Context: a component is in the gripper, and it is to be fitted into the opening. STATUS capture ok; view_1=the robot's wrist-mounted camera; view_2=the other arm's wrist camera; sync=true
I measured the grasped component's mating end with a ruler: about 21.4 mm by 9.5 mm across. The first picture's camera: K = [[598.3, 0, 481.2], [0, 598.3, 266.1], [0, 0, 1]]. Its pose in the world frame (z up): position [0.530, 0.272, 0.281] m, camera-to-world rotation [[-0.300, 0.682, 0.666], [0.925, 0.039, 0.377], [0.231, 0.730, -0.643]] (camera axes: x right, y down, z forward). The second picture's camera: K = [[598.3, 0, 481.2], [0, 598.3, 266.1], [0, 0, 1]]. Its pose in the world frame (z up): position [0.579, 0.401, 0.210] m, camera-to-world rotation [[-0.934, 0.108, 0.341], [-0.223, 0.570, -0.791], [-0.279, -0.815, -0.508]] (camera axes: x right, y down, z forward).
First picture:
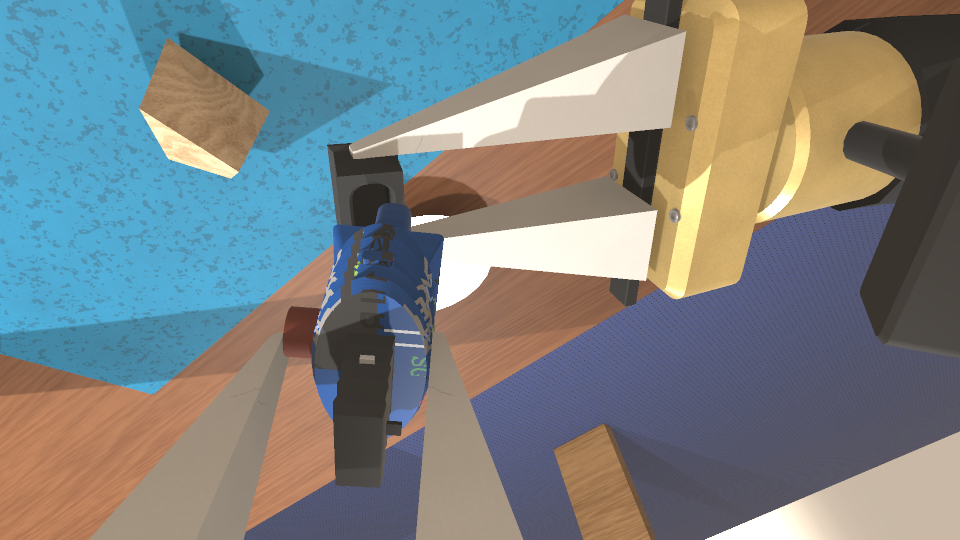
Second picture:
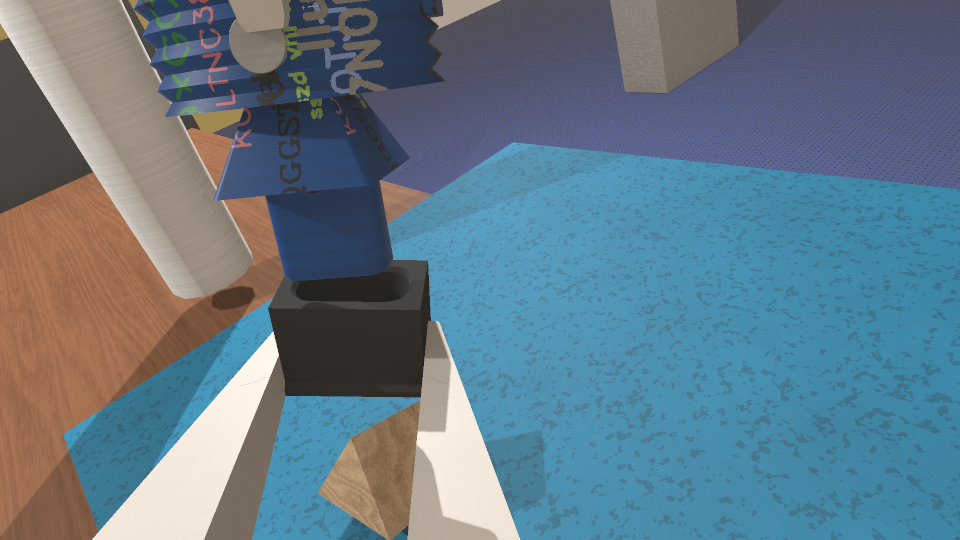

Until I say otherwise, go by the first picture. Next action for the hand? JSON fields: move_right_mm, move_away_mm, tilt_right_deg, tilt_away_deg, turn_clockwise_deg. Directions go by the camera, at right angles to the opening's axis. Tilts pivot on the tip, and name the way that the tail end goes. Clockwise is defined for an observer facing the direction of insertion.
{"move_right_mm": -4.5, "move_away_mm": -1.8, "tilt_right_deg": 15, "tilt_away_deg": -5, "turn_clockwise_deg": -6}
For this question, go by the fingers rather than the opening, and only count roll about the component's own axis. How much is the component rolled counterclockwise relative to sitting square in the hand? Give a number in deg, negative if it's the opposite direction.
-7
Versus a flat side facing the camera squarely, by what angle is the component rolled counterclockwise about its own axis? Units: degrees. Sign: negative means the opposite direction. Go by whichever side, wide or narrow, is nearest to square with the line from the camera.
5
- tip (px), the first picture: (394, 232)
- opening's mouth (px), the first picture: (374, 222)
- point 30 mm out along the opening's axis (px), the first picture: (388, 274)
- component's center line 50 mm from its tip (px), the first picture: (372, 363)
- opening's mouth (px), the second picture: (352, 282)
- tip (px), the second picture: (340, 270)
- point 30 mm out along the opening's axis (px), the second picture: (335, 148)
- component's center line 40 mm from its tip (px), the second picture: (295, 58)
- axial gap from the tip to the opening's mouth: 6.3 mm
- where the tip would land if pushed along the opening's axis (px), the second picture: (343, 296)
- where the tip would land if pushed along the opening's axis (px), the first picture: (391, 223)
